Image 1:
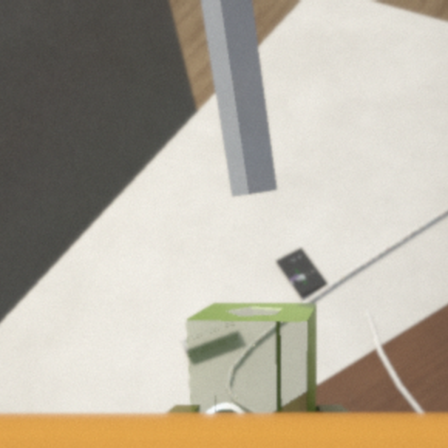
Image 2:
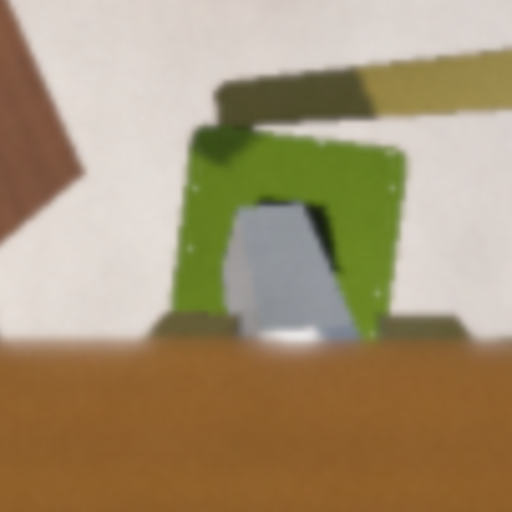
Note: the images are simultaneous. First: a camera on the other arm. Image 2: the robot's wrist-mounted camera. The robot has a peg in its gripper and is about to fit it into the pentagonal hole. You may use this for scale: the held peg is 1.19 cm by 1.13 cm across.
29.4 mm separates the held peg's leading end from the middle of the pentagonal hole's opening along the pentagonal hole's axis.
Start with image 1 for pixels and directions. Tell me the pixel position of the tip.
[256, 193]
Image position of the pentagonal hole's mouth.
[255, 311]
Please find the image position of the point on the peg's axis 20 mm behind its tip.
[244, 106]
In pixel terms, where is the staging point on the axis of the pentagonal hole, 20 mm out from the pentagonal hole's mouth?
[253, 232]
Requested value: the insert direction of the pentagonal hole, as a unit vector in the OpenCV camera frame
[0.02, 0.97, 0.25]
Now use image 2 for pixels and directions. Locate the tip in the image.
[272, 249]
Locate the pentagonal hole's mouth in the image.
[287, 246]
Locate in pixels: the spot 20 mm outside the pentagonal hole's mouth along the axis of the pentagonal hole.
[286, 253]
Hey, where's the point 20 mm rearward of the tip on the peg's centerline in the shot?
[281, 280]
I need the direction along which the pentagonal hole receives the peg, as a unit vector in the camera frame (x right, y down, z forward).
[0.00, -0.02, 1.00]
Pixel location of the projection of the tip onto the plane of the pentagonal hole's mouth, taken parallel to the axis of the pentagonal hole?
[275, 239]
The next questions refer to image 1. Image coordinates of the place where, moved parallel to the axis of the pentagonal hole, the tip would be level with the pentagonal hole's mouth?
[259, 310]
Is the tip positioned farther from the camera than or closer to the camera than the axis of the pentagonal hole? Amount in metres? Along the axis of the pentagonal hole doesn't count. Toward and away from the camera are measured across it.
0.0015 m farther
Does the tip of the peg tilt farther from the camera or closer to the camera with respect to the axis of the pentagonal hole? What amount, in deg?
3° farther
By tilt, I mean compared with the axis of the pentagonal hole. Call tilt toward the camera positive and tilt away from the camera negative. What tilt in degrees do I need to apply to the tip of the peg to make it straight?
+3°
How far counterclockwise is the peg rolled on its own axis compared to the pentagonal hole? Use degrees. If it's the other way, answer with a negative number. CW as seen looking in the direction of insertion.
11
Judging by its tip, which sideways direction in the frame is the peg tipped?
Right
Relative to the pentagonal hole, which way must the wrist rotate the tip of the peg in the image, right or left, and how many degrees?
Left, 7 degrees
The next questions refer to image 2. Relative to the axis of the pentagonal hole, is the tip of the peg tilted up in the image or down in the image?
up
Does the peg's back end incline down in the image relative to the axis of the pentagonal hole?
yes
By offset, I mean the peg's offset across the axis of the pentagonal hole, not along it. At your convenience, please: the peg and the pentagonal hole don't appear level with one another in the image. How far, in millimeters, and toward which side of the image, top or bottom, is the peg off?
Toward the top, 0.9 mm
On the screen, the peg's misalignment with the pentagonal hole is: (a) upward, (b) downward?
(a) upward
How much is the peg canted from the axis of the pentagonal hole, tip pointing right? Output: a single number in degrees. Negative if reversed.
-3
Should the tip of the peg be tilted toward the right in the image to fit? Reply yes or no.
yes
